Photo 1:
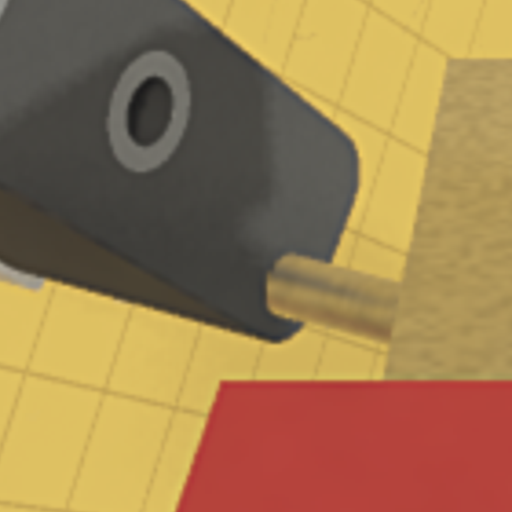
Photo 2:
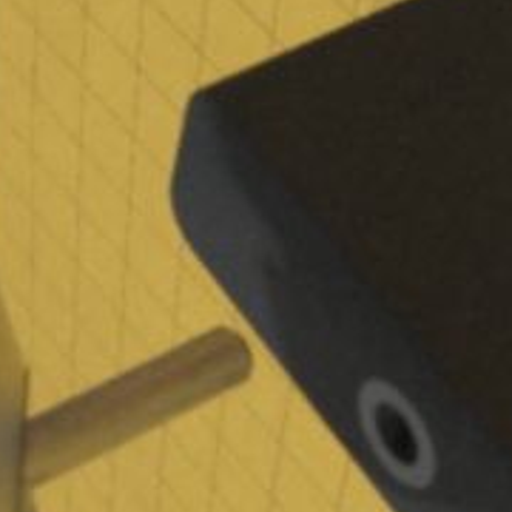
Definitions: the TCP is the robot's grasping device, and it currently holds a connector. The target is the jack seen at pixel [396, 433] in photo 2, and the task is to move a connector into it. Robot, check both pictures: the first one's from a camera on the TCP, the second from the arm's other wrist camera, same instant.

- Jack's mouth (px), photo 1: (149, 111)
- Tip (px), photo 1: (277, 282)
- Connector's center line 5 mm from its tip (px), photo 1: (342, 299)
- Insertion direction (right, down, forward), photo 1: [-0.88, -0.19, 0.43]
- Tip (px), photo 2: (240, 350)
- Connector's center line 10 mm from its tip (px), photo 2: (107, 416)
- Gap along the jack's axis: 9.1 mm
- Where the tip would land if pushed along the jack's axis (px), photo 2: (355, 293)
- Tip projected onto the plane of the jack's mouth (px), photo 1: (165, 252)

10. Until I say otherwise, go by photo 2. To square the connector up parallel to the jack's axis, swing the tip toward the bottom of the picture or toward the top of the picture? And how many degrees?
0 deg

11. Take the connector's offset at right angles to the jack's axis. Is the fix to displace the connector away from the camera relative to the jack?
Yes

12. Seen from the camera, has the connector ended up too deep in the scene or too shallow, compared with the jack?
Too shallow

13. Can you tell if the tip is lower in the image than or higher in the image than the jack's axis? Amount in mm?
Higher, 9.4 mm

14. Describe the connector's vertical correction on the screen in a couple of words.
Move it down

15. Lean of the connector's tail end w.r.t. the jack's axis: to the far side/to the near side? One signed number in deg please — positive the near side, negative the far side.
0
